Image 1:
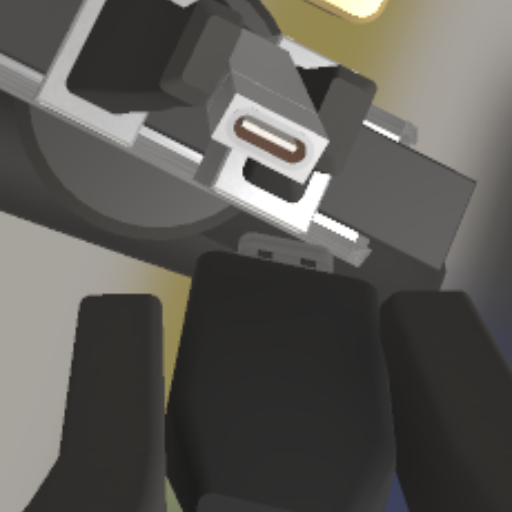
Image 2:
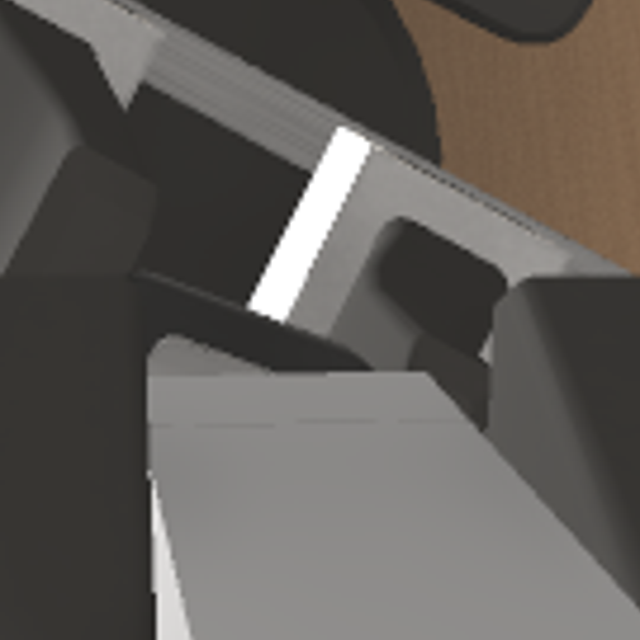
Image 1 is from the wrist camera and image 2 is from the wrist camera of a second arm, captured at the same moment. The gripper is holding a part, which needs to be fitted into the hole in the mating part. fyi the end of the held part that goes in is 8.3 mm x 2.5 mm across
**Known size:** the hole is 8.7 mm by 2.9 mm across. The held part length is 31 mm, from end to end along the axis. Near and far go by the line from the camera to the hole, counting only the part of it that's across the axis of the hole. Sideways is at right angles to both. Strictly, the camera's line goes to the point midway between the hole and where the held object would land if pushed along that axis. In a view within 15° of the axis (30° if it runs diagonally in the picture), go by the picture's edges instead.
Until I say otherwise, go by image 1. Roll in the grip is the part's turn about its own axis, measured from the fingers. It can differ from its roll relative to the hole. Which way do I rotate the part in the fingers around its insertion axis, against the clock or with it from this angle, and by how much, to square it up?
Against the clock, 8°
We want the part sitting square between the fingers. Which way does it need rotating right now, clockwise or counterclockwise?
It needs rotating counterclockwise, by 8°.
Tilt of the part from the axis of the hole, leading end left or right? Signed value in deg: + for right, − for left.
10
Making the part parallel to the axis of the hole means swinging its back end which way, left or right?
Right
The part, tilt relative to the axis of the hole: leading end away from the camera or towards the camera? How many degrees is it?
Towards, 2°
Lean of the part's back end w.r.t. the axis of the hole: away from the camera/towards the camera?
Away
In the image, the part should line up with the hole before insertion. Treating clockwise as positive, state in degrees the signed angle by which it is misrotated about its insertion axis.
-20°
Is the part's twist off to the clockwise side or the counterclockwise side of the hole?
counterclockwise
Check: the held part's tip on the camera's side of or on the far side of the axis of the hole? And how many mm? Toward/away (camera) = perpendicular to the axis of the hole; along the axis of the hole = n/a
Far side, 1.5 mm
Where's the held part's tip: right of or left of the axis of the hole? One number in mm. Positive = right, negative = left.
-1.5
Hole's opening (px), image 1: [270, 139]
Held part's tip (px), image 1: [285, 249]
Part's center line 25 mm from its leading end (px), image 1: [274, 464]
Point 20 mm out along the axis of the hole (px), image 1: [295, 223]
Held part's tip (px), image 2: [227, 389]
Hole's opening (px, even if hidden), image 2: [279, 452]
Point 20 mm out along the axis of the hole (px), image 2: [228, 348]
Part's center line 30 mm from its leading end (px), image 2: [228, 360]
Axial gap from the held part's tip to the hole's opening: 21.3 mm
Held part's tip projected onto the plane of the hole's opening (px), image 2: [281, 511]
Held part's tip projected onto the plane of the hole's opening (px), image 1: [260, 155]
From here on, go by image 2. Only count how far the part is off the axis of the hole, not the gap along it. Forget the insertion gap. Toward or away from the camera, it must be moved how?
Toward the camera
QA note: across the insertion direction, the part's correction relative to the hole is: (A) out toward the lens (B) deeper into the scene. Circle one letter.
A
